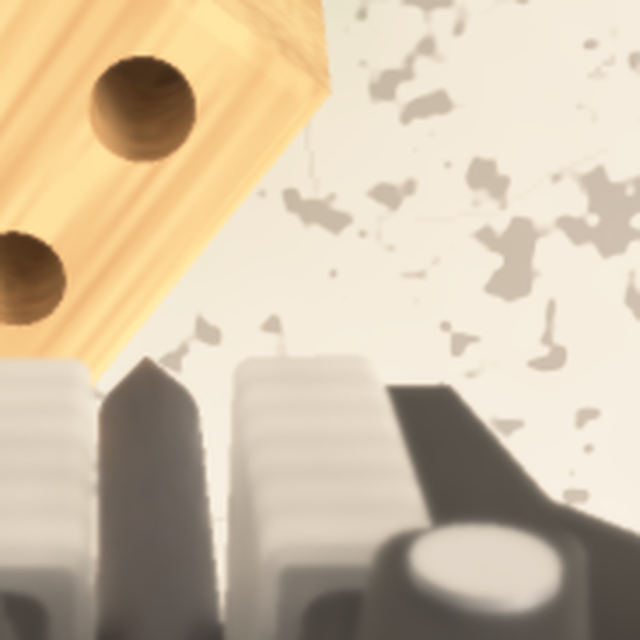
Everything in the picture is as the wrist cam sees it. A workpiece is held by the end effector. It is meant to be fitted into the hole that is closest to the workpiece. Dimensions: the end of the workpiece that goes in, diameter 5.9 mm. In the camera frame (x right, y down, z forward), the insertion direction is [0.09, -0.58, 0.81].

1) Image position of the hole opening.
[142, 110]
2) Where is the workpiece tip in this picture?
[146, 363]
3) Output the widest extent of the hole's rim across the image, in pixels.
108
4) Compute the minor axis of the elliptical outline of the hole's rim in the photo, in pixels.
106
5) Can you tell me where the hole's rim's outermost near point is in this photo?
[149, 56]
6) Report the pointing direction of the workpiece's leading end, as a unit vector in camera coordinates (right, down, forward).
[0.03, -0.51, 0.86]
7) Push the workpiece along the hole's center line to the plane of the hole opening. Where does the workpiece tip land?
[172, 127]
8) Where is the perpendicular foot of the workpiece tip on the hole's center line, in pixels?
[106, 342]
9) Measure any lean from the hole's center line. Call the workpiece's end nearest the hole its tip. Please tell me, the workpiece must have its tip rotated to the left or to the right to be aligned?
To the right.
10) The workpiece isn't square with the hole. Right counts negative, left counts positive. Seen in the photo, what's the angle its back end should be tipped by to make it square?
3.3°
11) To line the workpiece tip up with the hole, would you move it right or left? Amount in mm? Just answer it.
3 mm left
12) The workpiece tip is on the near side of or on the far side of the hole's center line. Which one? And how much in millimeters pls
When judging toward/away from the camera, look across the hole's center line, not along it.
1 mm to the far side
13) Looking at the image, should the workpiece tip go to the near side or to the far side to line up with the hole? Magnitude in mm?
1 mm to the near side
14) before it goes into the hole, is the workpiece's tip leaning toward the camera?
no
